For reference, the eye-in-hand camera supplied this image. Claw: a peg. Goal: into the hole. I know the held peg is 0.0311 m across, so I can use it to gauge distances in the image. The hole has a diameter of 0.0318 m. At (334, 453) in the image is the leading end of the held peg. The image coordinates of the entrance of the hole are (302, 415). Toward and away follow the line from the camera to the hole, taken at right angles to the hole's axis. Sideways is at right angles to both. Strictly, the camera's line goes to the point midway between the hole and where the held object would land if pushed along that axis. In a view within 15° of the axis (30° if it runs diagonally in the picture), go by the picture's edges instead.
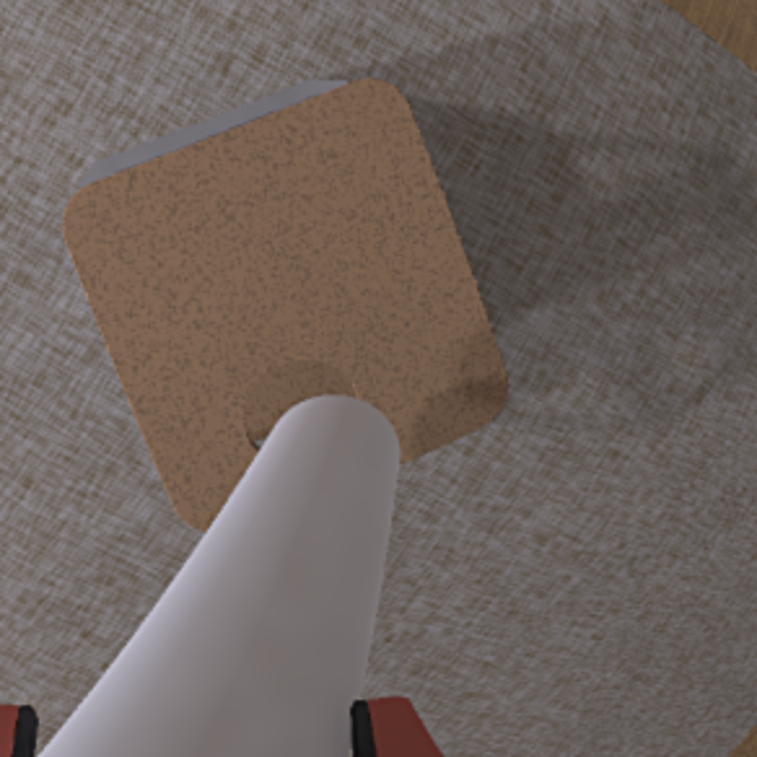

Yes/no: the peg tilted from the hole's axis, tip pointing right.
yes
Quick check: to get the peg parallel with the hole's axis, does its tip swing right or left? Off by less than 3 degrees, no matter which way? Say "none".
left
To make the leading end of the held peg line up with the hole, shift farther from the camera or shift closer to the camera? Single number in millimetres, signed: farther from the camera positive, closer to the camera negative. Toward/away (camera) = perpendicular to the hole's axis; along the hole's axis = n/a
-1.5
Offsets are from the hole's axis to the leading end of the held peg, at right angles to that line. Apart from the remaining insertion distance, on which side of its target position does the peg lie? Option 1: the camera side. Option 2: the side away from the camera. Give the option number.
2
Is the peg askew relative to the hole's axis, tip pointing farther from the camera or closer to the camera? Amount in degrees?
farther, 8 degrees
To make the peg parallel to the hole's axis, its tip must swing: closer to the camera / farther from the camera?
closer
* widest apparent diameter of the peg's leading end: 115 px
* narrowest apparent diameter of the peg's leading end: 103 px
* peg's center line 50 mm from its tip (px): (299, 545)
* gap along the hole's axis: 30.1 mm
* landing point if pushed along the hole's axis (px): (314, 414)
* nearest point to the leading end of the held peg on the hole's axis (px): (320, 453)
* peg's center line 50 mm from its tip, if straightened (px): (381, 547)
